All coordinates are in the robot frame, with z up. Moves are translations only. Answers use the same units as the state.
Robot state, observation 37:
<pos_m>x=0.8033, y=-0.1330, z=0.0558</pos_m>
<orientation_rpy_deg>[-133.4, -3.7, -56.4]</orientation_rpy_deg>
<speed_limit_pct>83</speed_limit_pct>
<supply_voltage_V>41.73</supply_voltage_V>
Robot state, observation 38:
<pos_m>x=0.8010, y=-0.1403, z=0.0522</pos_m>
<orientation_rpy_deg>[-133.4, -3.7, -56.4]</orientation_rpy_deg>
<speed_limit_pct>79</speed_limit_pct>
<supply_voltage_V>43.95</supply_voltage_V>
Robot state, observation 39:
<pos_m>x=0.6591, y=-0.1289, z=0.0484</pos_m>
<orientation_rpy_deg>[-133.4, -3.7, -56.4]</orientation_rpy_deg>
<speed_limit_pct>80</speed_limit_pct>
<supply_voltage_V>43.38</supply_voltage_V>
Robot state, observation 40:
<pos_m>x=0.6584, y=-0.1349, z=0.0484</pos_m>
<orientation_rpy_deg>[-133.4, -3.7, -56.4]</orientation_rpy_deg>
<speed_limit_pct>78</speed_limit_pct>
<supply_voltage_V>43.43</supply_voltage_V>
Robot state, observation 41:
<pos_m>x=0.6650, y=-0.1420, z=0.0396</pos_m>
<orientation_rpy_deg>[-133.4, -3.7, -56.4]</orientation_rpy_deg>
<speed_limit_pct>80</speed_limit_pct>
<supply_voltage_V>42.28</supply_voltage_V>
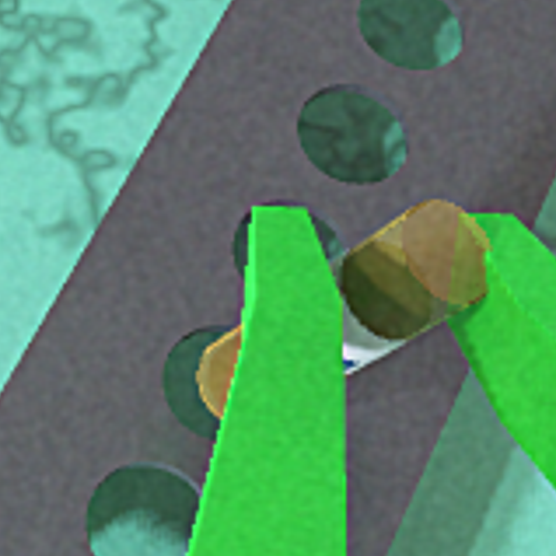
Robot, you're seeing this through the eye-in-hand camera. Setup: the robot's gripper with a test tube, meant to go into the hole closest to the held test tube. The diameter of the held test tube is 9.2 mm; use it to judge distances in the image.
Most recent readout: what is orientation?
[-133.4, -3.7, -56.4]

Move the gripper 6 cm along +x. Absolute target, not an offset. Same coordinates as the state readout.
x=0.7250, y=-0.1420, z=0.0396

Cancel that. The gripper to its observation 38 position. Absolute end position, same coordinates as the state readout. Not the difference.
x=0.8010, y=-0.1403, z=0.0522
